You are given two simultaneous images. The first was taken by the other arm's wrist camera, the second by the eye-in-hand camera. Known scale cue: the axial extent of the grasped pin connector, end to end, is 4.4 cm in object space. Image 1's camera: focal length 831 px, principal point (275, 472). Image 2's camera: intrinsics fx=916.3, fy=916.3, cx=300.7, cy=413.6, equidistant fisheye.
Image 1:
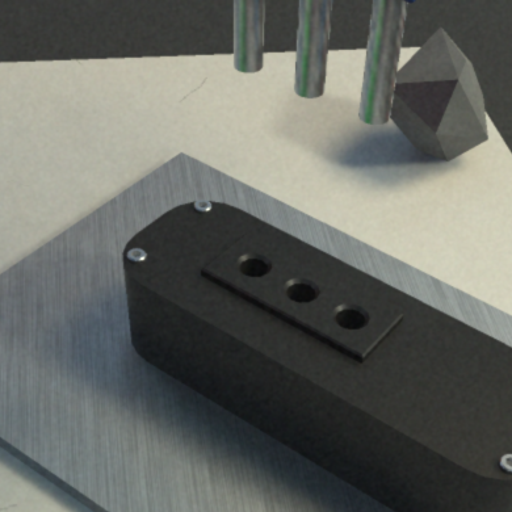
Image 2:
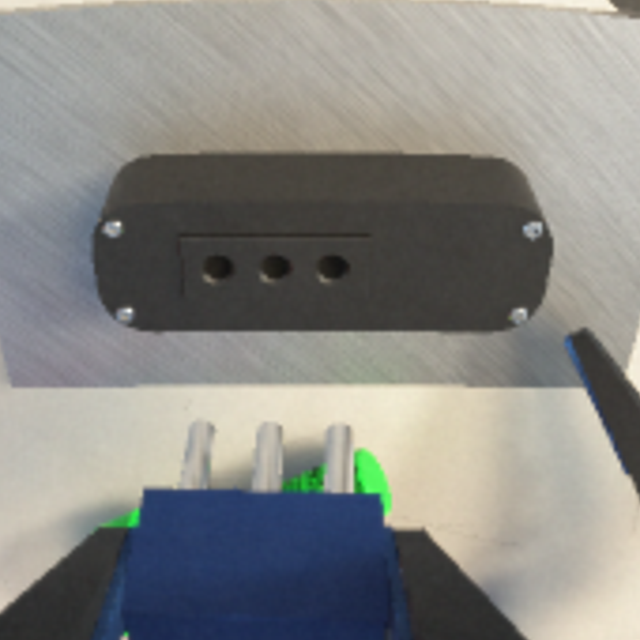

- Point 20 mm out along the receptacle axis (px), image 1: (311, 206)
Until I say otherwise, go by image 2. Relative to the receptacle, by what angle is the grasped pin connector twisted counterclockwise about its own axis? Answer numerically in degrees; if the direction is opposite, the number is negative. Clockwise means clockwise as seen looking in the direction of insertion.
0.0
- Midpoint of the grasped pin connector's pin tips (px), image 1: (309, 90)
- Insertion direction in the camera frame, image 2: [0.00, -0.67, 0.74]
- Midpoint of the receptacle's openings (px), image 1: (301, 290)
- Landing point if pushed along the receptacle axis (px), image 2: (275, 288)
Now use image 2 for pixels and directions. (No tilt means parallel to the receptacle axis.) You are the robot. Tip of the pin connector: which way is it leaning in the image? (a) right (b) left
a
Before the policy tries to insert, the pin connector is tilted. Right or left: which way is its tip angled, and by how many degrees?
Right, 1.6 degrees
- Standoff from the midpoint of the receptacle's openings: 4.4 cm
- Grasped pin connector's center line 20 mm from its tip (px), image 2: (263, 516)
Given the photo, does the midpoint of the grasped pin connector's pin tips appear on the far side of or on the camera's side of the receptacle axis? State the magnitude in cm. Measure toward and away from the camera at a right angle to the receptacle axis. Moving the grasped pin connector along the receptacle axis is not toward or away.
0.5 cm to the far side
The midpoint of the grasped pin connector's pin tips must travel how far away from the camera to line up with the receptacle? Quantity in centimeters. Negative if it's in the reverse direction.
-0.5
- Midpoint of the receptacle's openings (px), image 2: (274, 269)
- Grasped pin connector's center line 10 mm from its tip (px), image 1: (314, 24)
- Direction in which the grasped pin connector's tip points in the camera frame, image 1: [-0.04, 0.61, 0.79]
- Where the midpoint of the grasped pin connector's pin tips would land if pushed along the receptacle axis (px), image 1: (288, 303)
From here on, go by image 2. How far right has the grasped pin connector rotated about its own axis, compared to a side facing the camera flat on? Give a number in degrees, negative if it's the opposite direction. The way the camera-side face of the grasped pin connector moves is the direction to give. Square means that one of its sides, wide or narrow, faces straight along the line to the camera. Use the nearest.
-4.6
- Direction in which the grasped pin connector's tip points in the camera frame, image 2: [0.03, -0.67, 0.74]
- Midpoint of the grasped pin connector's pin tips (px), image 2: (270, 431)
